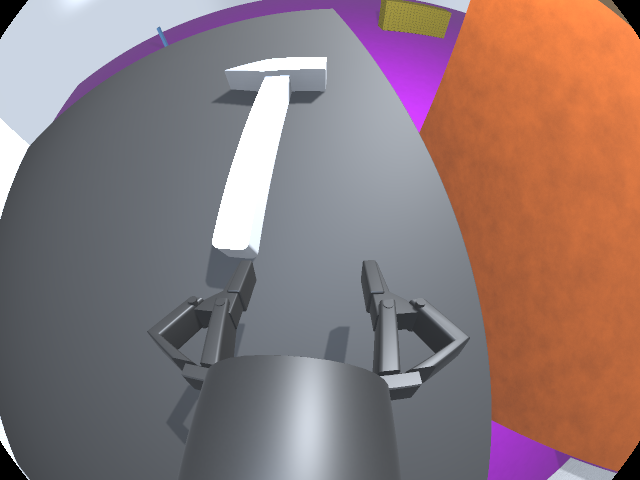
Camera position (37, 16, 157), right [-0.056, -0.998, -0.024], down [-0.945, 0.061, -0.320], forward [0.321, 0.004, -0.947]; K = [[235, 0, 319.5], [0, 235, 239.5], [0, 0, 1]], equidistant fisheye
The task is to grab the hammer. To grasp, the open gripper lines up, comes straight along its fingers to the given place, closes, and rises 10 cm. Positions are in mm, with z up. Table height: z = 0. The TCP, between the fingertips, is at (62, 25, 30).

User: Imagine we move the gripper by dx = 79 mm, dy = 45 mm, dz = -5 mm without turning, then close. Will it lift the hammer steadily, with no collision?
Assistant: No.

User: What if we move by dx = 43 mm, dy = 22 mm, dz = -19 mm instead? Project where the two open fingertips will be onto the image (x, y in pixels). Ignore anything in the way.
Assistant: (235, 218) and (318, 216)
